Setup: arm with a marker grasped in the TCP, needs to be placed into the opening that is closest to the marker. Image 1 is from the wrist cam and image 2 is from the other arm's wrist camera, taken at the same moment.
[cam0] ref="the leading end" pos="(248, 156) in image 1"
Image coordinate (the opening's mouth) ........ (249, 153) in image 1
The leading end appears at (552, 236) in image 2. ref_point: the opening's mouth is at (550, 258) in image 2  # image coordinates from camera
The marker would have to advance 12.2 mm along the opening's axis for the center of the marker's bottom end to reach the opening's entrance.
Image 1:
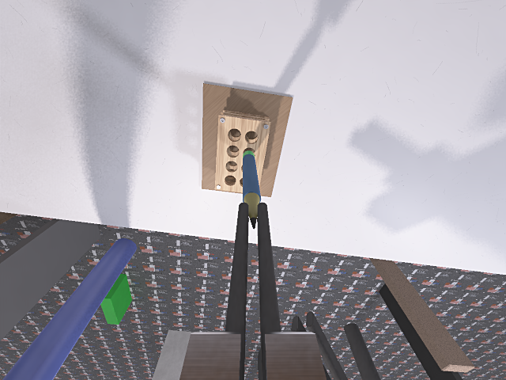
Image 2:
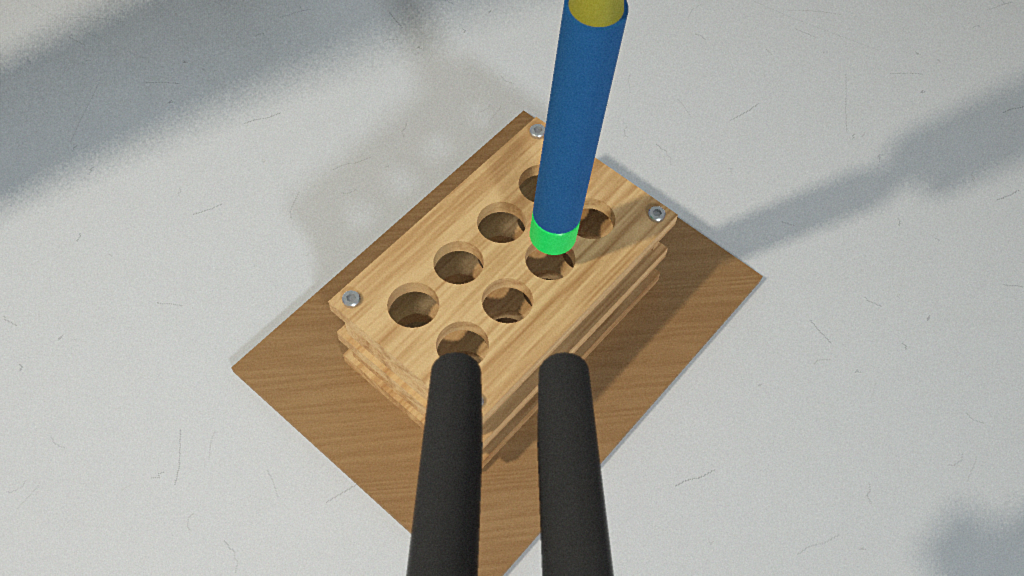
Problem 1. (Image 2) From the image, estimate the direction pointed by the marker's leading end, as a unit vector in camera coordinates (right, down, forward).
[-0.06, 0.48, 0.88]

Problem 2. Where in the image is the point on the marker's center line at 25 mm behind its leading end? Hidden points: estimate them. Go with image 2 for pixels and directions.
(560, 194)

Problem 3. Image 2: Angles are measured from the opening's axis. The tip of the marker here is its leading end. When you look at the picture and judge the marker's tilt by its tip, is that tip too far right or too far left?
The tip is too far left.

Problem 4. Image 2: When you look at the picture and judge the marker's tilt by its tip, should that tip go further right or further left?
The tip should go further right.

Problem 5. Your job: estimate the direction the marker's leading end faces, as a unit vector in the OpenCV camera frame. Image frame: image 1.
[-0.04, -0.49, 0.87]

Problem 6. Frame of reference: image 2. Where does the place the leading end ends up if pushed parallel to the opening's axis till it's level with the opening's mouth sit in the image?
(550, 255)

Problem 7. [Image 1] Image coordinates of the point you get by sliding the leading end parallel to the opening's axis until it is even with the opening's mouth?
(248, 153)

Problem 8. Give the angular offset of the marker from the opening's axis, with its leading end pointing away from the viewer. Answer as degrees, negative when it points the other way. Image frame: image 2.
1

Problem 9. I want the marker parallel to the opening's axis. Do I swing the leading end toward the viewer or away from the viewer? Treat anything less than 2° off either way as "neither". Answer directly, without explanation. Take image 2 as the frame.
neither

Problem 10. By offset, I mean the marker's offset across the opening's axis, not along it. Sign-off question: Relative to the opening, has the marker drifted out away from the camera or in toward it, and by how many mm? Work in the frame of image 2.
Out away from the camera, 1.2 mm

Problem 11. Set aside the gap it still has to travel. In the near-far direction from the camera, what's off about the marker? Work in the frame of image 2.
It's too far from the camera.

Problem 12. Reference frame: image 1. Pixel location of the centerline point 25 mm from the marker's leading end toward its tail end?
(249, 163)

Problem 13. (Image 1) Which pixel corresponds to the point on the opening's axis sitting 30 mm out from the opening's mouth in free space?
(248, 161)

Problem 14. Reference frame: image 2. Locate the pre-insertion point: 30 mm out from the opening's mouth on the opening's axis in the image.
(555, 209)
